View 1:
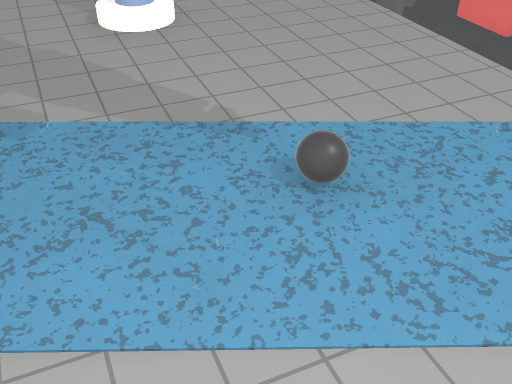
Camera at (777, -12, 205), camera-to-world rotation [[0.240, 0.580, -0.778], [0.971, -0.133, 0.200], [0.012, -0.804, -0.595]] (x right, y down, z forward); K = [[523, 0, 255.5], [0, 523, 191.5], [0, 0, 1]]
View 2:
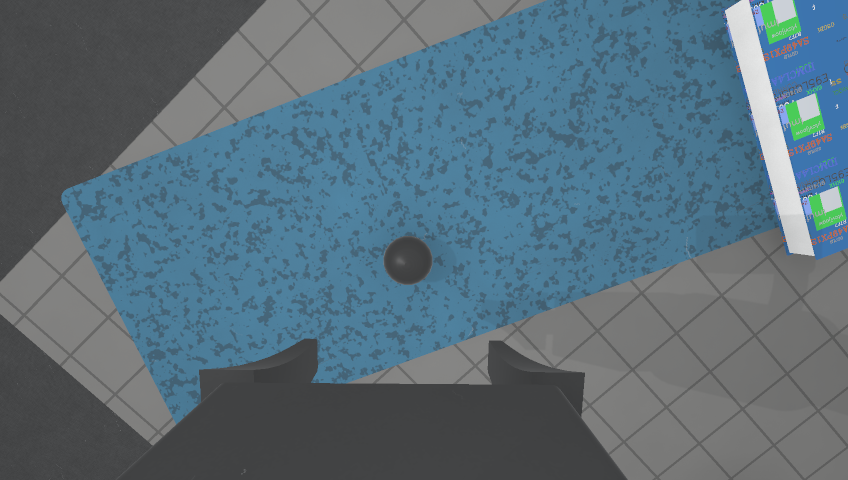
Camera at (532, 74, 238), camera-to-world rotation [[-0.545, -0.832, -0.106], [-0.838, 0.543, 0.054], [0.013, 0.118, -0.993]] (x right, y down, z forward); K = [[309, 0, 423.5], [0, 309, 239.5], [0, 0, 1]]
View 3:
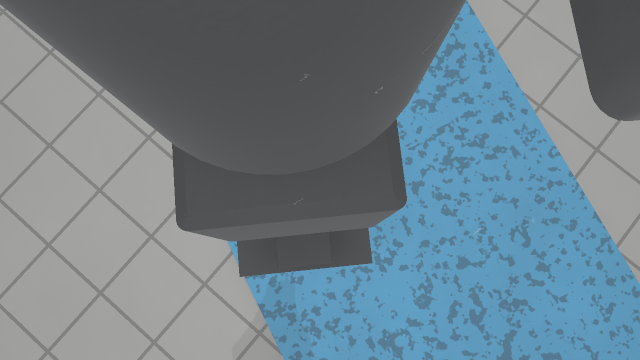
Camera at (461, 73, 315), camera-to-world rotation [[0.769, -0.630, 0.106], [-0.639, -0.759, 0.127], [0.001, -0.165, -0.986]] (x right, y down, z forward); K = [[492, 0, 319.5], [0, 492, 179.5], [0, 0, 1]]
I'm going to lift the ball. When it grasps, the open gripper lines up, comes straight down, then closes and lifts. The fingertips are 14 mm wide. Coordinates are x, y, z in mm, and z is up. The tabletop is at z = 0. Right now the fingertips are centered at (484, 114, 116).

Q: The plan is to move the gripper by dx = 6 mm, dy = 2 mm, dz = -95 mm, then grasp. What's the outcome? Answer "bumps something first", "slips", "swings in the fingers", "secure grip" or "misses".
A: slips

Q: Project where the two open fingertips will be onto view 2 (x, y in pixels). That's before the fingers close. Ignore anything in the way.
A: (354, 284) and (452, 285)

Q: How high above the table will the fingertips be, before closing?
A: 20 mm

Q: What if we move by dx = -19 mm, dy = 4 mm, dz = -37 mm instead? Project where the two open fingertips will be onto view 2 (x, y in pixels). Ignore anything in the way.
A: (354, 351) and (485, 352)
